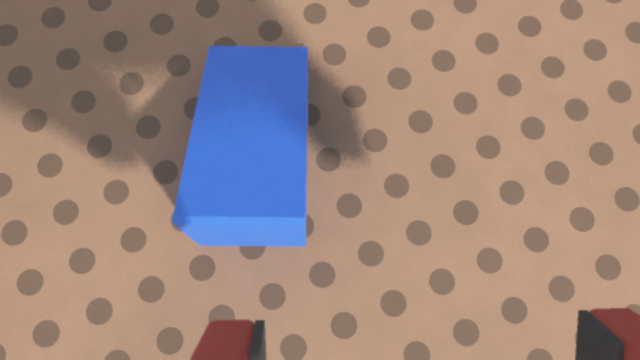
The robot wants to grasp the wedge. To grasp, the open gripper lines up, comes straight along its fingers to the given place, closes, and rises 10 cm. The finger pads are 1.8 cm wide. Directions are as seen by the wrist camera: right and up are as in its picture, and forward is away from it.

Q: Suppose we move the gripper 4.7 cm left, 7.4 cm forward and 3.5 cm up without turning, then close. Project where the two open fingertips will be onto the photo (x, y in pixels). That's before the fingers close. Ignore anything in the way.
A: [138, 183] and [329, 178]

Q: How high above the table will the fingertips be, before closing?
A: 1.1 cm

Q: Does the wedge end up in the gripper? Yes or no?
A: Yes
